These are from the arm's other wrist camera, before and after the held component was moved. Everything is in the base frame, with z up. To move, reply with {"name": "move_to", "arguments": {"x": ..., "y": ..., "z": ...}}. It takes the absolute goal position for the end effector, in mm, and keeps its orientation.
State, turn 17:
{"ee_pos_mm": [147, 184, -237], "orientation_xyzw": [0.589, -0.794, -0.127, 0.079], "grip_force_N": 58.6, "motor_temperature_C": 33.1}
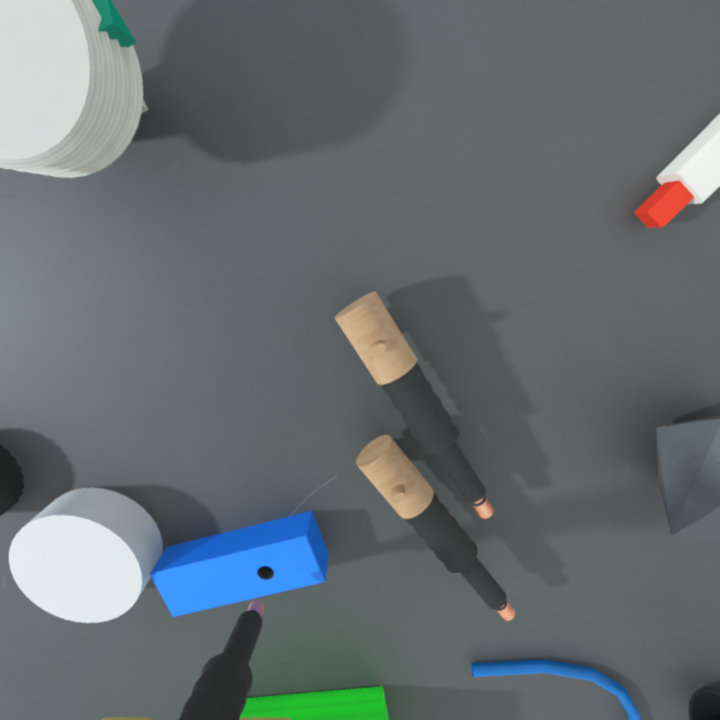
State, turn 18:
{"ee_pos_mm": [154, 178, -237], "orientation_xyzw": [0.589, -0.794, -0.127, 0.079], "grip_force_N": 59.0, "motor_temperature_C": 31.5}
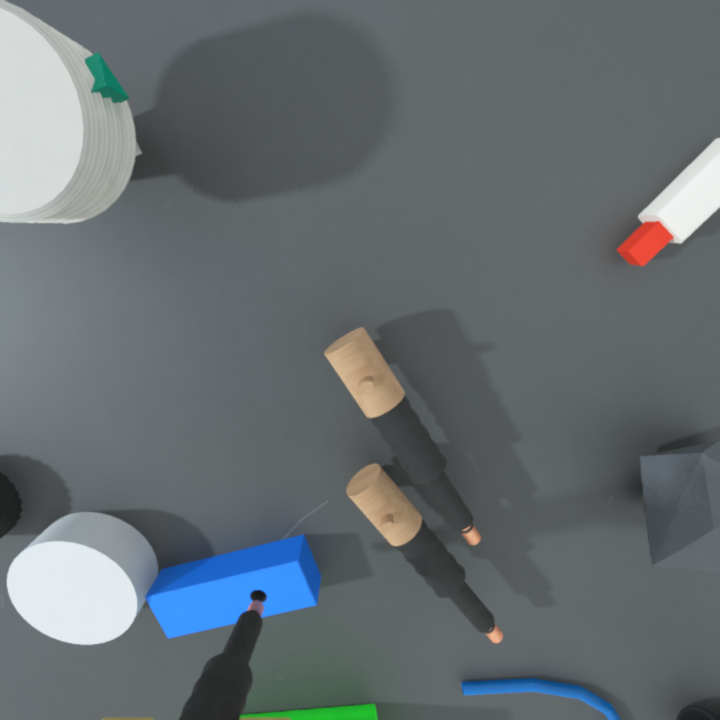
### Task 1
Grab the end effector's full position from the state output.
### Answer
[154, 178, -237]
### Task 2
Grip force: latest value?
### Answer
59.0 N
